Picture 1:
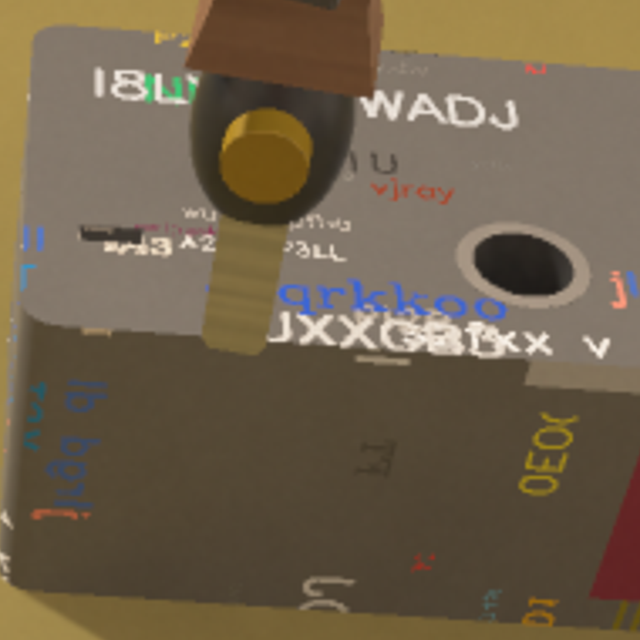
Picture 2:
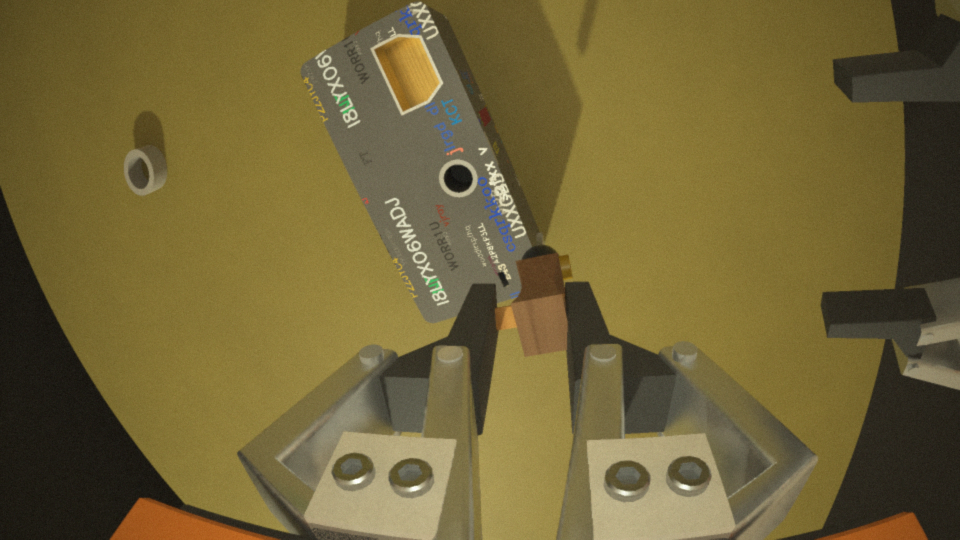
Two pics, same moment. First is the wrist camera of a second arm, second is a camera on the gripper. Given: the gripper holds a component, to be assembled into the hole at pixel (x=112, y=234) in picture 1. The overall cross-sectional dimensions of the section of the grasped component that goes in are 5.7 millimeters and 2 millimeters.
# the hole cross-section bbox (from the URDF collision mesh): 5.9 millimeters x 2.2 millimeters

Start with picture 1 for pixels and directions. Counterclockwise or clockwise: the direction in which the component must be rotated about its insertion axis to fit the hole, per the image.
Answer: counterclockwise
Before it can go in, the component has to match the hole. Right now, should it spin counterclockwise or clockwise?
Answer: counterclockwise
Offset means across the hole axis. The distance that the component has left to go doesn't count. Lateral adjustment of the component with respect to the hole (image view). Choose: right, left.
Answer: Left
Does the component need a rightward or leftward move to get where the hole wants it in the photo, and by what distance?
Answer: Leftward, 12.3 mm
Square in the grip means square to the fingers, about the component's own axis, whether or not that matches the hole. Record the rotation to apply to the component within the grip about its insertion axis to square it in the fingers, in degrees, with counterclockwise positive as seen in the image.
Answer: -11°
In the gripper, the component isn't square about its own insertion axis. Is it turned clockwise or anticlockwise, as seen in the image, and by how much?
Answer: anticlockwise, 11°
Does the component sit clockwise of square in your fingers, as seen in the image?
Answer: No
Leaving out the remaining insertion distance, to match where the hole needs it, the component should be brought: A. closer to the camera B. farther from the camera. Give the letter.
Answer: B
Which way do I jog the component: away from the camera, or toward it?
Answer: away
